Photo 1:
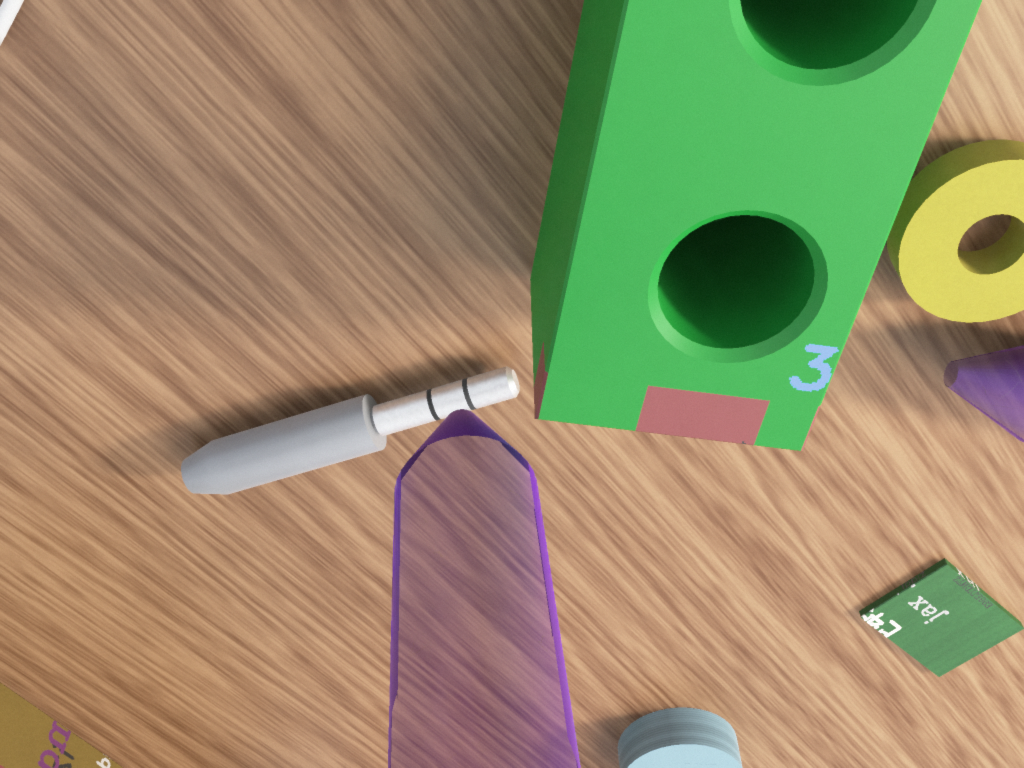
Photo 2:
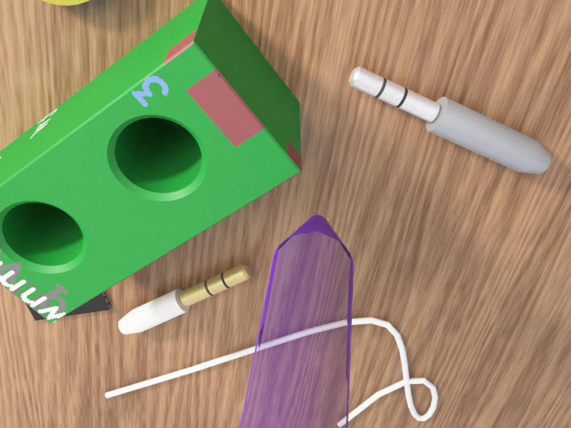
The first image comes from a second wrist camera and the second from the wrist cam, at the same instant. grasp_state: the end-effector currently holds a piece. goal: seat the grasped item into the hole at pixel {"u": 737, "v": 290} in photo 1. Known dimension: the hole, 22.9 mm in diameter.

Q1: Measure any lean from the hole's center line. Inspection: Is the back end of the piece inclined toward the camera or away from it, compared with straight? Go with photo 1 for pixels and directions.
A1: The back end is inclined 4° toward the camera.
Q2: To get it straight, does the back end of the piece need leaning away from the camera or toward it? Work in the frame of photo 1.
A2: Away from the camera
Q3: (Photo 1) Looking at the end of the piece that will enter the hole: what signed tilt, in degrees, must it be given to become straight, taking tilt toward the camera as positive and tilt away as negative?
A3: 4°
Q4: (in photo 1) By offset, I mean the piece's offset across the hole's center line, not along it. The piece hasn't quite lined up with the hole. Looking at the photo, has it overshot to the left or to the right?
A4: It has overshot to the left.
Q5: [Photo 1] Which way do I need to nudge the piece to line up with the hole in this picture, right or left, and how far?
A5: Right, 43 mm
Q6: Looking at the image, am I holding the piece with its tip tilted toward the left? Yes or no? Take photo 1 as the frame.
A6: Yes
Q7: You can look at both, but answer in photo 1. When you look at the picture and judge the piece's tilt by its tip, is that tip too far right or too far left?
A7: The tip is too far left.
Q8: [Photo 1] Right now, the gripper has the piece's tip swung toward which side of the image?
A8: Left
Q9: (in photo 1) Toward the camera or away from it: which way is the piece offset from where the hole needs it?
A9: Away
